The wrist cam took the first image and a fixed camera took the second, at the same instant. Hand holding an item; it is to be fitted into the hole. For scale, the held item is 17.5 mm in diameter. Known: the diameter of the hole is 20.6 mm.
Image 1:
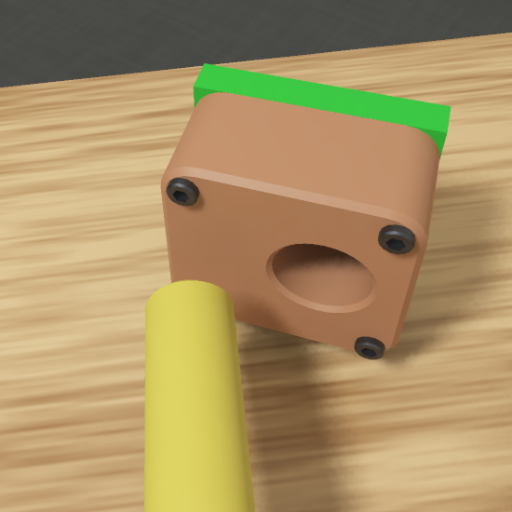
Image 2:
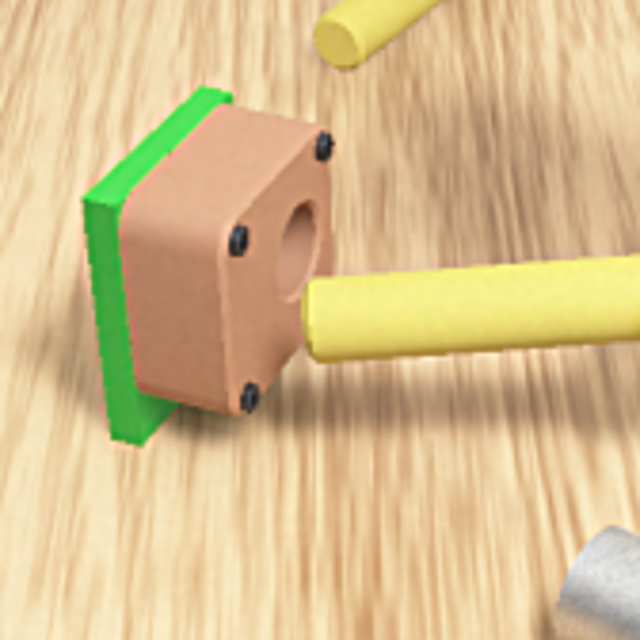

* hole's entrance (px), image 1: [320, 279]
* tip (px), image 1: [189, 302]
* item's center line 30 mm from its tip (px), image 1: [196, 443]
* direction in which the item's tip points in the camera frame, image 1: [-0.03, -0.65, 0.76]
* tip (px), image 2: [306, 322]
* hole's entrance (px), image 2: [299, 251]
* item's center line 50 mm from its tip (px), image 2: [550, 304]
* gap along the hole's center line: 12.8 mm
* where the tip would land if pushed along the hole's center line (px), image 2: [250, 308]
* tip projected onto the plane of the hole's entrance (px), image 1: [208, 252]
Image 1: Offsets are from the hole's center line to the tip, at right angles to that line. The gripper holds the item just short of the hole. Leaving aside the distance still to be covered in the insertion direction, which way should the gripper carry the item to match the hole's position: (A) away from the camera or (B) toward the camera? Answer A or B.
B
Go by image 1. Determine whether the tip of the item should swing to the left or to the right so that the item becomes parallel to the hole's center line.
right
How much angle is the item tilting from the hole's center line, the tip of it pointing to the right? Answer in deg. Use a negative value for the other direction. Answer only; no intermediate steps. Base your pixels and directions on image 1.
-20
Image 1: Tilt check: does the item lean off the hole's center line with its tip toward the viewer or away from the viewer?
away
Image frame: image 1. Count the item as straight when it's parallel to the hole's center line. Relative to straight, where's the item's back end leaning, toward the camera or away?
It's leaning toward the camera.
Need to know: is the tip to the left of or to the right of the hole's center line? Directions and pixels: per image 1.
left
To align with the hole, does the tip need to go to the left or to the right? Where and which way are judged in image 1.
right
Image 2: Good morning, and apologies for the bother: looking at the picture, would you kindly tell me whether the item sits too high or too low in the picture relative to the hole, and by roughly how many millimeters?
Too low, by 14.1 mm
